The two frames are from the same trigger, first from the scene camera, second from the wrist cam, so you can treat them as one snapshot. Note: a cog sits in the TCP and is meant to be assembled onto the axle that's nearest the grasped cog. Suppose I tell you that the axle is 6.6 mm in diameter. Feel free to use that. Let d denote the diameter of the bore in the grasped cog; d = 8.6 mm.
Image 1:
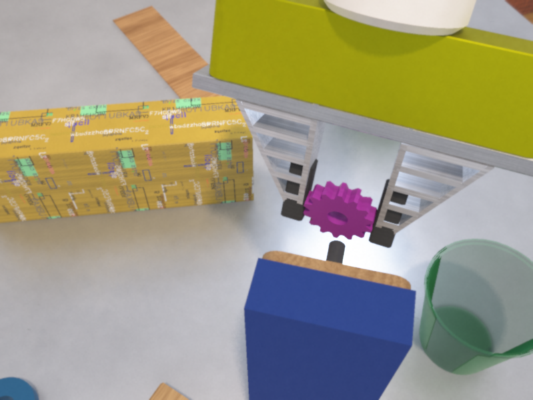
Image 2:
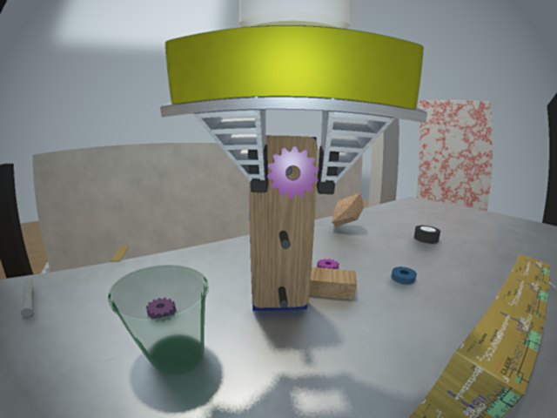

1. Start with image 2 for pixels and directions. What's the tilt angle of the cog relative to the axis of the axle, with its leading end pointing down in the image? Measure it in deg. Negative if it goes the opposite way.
0
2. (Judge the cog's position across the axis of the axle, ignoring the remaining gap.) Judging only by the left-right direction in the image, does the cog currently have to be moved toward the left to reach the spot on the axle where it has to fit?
Yes
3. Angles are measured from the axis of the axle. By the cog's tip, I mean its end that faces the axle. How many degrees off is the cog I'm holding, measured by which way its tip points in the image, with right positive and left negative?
7°
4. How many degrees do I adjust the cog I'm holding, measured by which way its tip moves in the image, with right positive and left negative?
-7°
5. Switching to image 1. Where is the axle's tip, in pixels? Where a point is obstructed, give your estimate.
(337, 243)
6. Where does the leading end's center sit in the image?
(337, 218)
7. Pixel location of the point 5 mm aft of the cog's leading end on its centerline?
(340, 208)
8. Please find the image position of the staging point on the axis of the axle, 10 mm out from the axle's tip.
(341, 223)
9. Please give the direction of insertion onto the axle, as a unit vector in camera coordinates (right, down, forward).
[-0.23, 0.78, -0.58]
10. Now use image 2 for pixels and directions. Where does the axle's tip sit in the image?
(287, 170)
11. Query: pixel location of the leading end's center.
(292, 172)
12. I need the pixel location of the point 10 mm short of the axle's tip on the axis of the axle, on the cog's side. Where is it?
(289, 171)
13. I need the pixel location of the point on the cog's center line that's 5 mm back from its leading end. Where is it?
(292, 172)
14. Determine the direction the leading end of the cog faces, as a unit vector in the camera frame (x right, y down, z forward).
[0.05, -0.20, 0.98]
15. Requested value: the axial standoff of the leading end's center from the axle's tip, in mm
12.3 mm
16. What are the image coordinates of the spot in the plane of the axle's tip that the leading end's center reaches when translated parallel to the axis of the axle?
(290, 171)
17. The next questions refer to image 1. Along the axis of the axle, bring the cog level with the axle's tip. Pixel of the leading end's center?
(332, 243)
